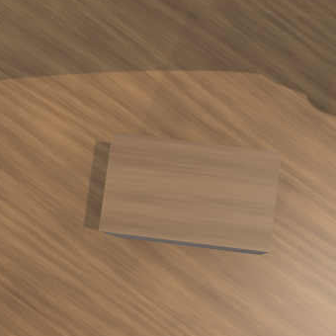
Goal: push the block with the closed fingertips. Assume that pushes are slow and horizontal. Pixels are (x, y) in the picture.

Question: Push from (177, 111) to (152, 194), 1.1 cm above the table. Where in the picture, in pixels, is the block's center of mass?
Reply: (192, 198)

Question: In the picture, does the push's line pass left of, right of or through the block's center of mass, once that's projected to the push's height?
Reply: Left of it

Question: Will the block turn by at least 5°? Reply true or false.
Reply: true
